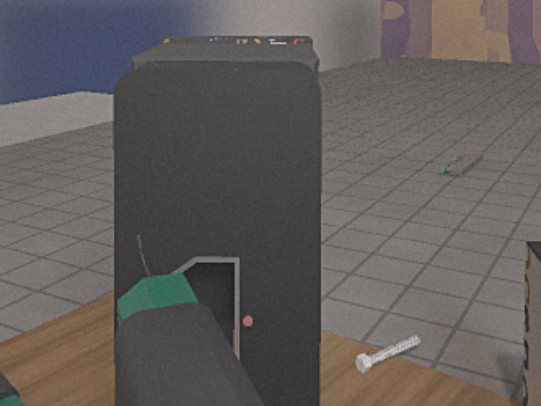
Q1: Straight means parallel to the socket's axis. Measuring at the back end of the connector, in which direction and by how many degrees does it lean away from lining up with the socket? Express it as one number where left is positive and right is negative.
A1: -19°

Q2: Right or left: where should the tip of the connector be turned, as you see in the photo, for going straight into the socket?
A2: right

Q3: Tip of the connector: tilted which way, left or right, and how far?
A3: 19° to the left

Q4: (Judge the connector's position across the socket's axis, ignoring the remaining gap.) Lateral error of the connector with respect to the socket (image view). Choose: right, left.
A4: Left

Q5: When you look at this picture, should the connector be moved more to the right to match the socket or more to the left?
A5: right

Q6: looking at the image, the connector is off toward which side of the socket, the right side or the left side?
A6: the left side

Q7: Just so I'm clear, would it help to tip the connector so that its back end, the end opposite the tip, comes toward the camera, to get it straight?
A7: No

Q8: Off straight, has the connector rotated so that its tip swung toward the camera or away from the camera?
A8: Away from the camera

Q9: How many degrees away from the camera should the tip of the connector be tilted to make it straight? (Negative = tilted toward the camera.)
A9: -6°
